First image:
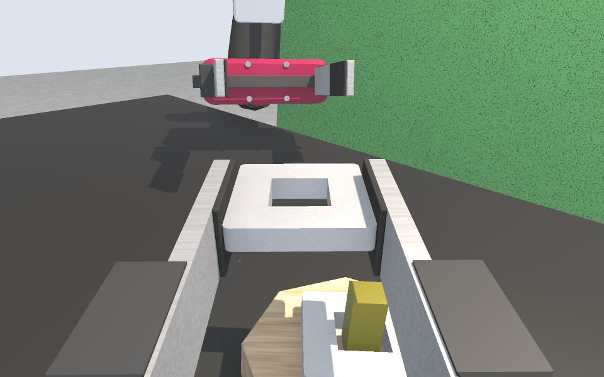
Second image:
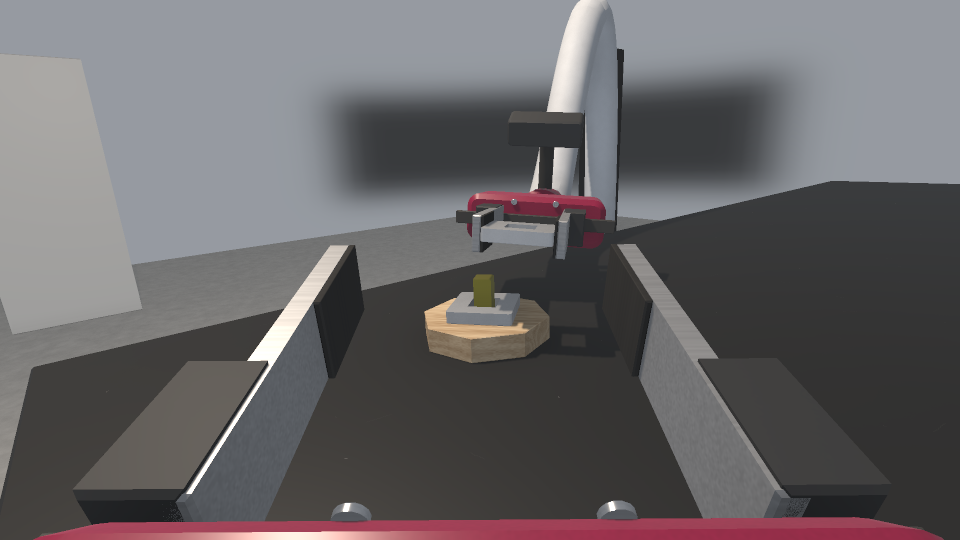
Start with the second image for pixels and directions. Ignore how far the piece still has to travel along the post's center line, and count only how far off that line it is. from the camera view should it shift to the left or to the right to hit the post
to the left
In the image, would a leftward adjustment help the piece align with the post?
Yes
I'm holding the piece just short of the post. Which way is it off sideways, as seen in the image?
Right.
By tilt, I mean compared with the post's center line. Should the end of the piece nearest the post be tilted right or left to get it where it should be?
right
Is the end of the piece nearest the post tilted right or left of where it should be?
left
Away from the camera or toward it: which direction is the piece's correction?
Away from the camera.
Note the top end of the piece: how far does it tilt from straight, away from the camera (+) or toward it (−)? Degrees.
2.2°
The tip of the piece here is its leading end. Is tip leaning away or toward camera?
toward
